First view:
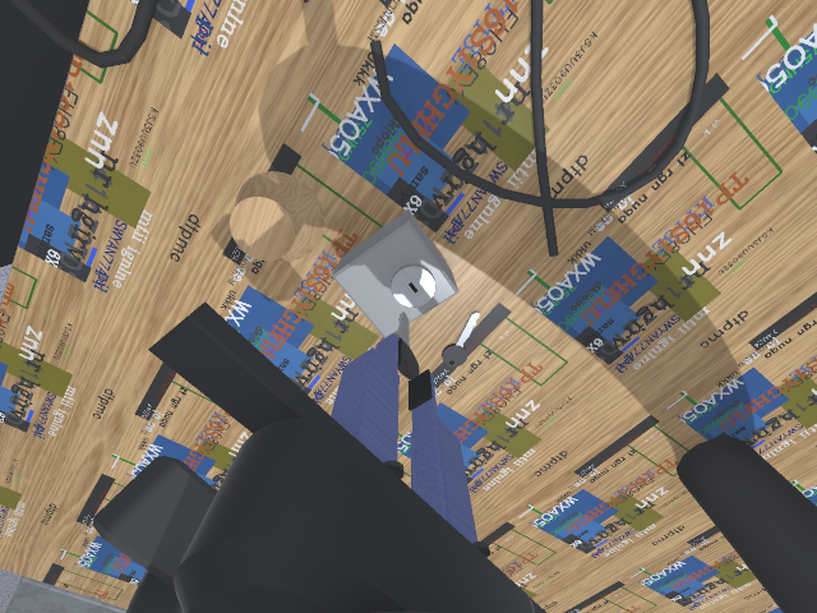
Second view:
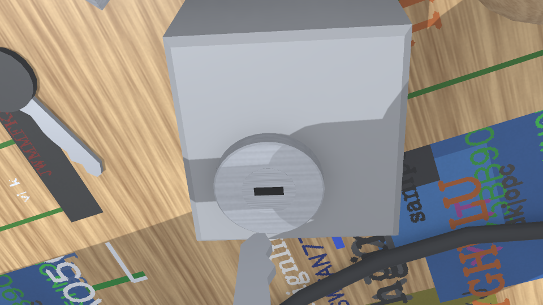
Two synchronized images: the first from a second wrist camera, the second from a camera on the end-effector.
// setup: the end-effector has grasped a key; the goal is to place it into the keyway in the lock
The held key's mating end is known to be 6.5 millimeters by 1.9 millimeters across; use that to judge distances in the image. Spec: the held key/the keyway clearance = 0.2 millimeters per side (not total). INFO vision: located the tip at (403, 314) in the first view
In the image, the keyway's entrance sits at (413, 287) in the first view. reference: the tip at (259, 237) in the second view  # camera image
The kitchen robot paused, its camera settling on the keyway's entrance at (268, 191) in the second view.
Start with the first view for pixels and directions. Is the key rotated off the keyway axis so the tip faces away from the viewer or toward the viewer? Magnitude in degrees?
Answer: 0°

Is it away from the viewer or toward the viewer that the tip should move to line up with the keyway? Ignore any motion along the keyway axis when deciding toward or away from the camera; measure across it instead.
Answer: toward
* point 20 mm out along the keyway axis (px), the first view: (414, 302)
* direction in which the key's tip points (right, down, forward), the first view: [0.00, -0.43, 0.90]
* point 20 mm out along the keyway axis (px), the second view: (265, 248)
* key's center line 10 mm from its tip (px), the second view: (256, 274)
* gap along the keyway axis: 25.0 mm
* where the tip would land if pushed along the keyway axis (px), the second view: (265, 165)
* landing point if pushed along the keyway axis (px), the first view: (403, 294)

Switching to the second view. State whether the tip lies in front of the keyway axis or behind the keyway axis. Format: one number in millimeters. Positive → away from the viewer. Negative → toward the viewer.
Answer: -6.8

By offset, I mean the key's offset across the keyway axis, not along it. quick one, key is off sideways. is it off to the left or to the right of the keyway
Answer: to the left

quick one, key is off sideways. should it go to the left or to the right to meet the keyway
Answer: to the right
